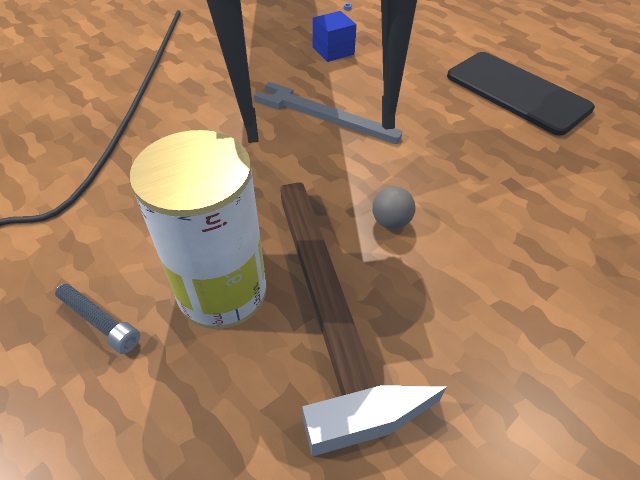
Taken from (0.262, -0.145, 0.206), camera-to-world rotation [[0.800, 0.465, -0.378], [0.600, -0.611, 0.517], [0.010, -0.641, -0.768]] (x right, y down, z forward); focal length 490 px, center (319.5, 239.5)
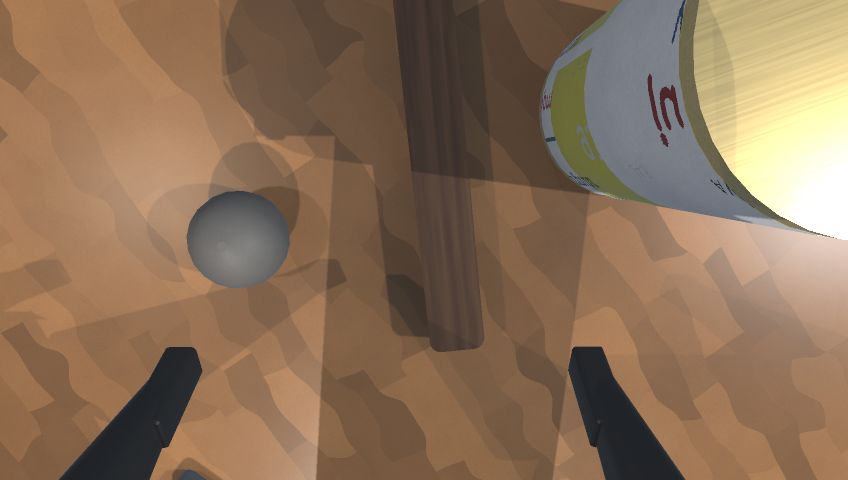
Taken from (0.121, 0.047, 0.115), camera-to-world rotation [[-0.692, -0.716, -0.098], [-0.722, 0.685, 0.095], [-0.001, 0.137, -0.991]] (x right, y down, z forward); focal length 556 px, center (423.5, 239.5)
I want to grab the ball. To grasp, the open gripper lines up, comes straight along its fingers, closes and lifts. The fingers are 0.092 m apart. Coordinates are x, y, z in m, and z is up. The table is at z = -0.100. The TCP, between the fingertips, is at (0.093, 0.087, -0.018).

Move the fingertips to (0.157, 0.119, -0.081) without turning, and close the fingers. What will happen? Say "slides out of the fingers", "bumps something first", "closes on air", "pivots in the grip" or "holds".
holds
